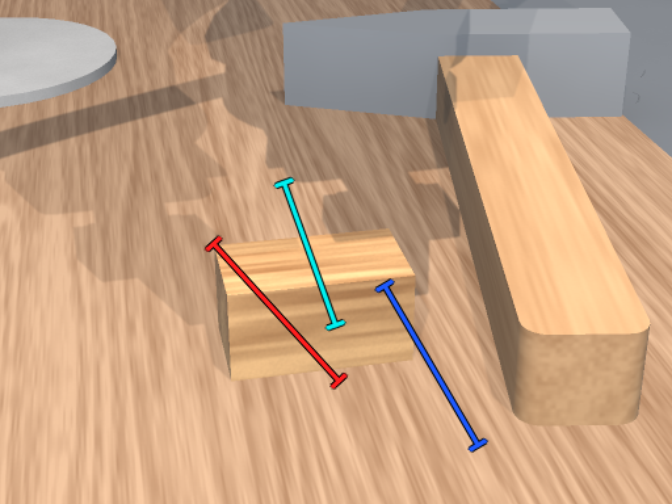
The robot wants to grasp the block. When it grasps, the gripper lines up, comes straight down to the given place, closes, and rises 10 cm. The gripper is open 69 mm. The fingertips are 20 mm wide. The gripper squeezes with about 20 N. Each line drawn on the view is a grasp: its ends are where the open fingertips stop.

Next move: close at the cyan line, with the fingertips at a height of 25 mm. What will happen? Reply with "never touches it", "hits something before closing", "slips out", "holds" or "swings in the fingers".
never touches it
